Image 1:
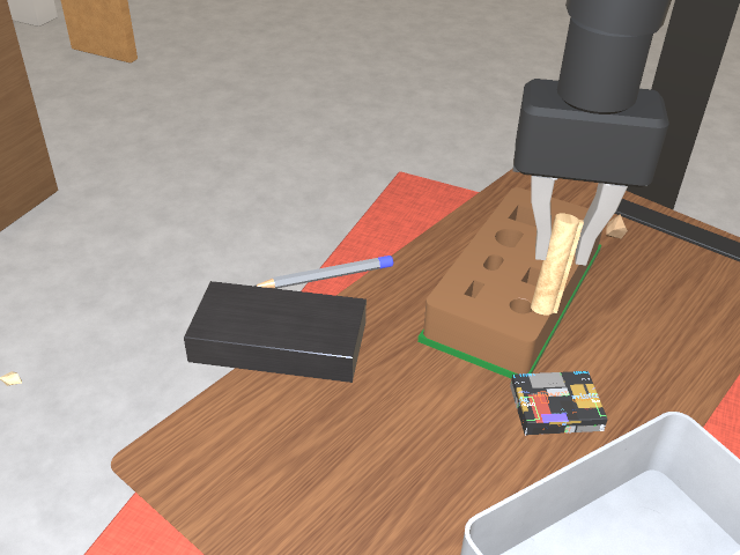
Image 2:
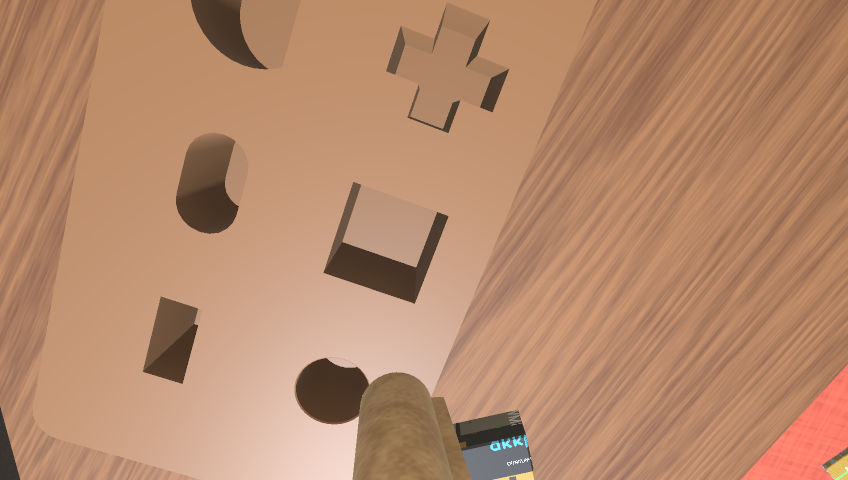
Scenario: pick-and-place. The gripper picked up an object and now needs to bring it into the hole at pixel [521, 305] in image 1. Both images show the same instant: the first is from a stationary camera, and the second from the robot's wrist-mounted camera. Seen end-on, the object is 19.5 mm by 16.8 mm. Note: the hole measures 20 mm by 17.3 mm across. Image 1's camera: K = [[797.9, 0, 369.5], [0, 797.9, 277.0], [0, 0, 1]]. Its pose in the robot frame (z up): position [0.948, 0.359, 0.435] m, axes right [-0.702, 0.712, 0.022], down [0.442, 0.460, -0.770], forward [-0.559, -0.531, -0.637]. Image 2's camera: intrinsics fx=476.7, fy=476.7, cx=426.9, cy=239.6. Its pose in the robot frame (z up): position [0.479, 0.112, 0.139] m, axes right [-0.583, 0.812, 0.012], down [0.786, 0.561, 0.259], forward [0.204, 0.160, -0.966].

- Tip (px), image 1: (541, 308)
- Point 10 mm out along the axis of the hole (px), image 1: (523, 295)
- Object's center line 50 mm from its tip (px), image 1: (558, 249)
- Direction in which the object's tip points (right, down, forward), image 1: [-0.14, 0.87, 0.48]
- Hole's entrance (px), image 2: (332, 391)
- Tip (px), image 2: (396, 407)
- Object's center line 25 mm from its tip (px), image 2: (400, 464)
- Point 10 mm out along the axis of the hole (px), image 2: (324, 417)
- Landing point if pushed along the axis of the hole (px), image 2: (396, 402)
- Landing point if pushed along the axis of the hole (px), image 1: (541, 310)
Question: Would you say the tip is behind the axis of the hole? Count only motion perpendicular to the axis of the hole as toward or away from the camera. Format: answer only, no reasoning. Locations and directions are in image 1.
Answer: No
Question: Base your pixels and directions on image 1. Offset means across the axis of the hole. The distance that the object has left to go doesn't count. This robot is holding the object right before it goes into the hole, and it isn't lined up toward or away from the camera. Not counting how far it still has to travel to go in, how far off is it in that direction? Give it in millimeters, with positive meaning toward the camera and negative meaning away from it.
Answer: +1.2 mm
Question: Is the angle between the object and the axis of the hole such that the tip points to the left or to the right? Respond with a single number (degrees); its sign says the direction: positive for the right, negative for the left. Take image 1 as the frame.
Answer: -3
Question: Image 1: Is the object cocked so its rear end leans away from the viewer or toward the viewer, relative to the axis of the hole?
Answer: Away
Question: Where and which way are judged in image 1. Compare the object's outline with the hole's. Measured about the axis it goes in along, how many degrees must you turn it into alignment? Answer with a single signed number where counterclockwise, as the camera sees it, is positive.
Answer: -19 degrees
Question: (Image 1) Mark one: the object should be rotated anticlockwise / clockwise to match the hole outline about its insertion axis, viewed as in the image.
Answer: clockwise
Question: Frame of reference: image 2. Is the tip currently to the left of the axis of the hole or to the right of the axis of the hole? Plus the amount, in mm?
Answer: Right, 15.3 mm
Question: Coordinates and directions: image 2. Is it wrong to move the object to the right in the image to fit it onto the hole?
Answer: Yes
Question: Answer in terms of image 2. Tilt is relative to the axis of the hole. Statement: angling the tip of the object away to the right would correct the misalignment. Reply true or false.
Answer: true
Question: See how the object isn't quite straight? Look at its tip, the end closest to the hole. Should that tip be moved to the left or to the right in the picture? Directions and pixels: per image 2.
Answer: Right
